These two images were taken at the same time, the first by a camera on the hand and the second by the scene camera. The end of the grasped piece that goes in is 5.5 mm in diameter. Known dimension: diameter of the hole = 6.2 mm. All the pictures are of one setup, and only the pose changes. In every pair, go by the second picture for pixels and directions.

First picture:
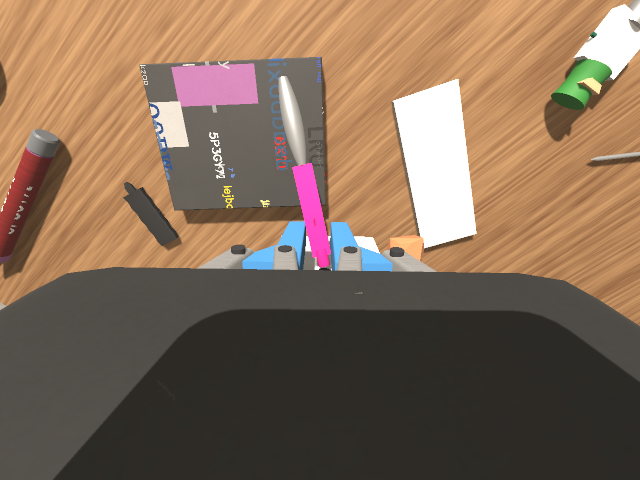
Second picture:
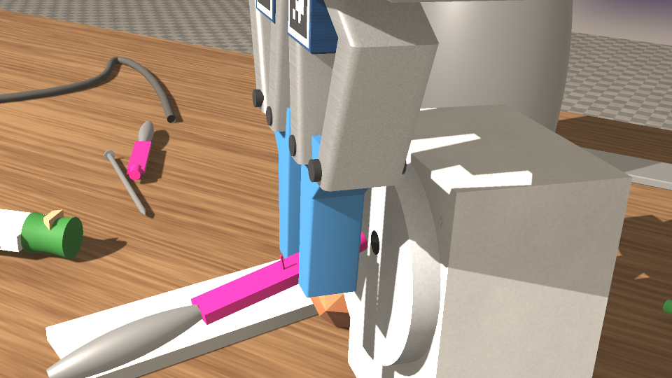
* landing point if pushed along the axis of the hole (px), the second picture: [375, 238]

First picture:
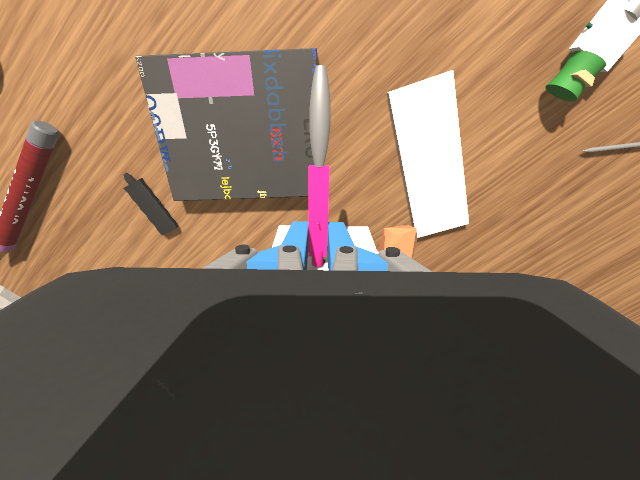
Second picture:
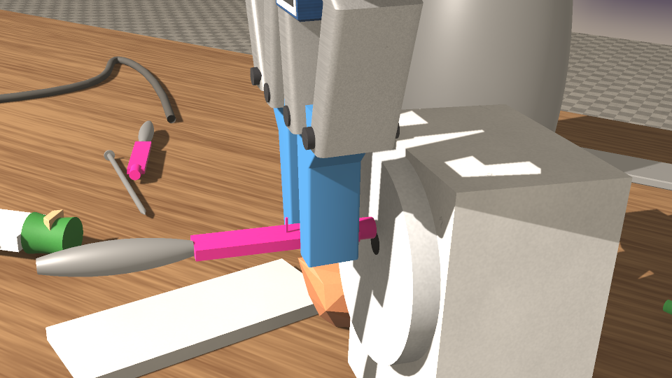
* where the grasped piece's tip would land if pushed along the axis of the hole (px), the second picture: [377, 226]

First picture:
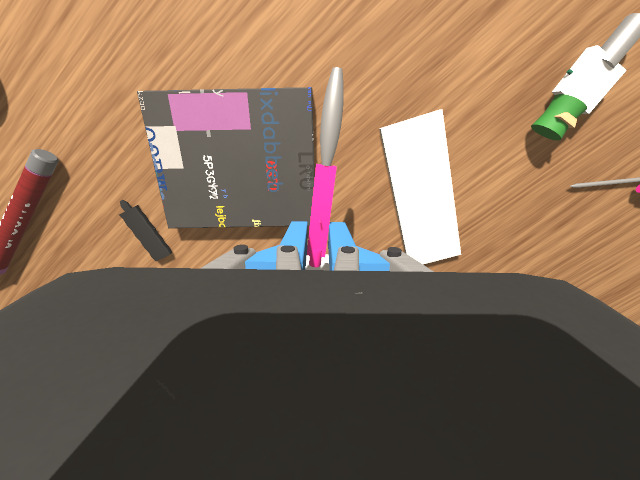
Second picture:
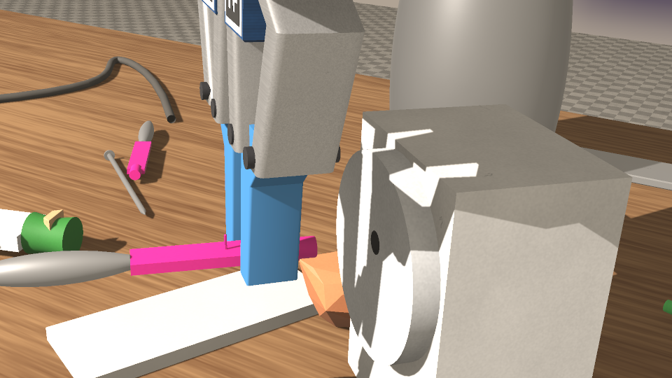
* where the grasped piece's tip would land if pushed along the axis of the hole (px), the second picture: [372, 240]

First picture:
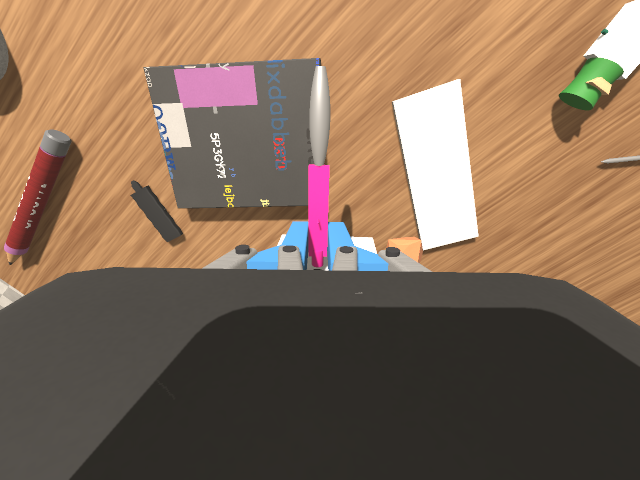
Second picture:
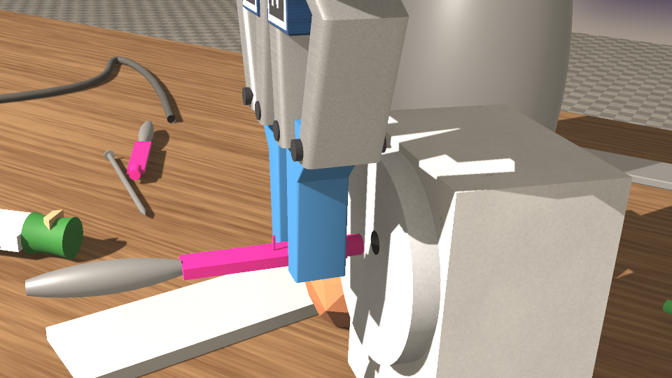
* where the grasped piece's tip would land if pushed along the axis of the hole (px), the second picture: [375, 242]

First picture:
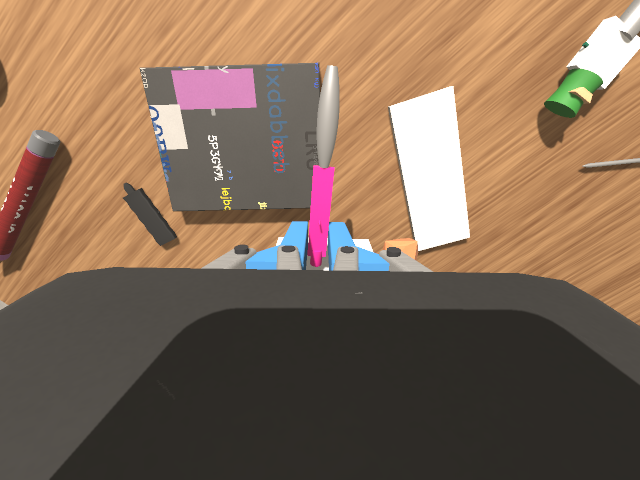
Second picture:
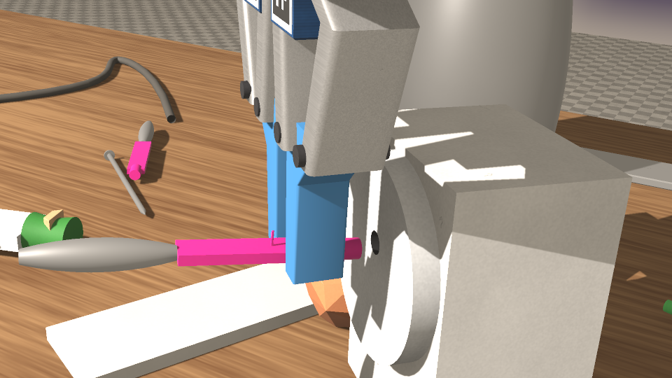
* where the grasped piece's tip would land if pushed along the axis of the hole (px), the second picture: [377, 246]
